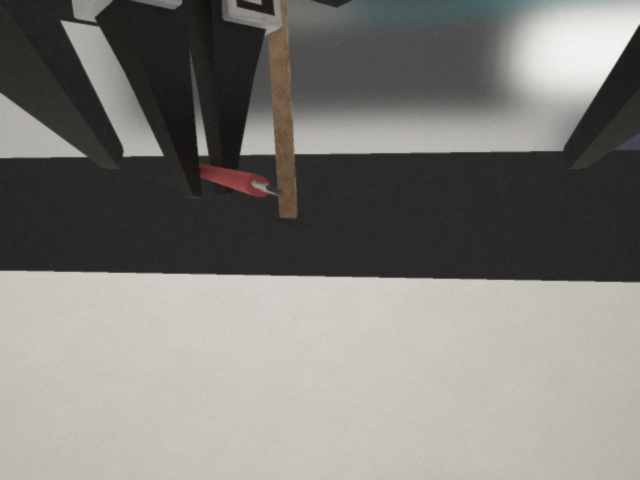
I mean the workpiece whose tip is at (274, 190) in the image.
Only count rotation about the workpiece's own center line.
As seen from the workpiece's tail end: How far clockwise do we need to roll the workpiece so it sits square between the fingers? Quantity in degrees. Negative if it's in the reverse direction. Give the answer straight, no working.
21
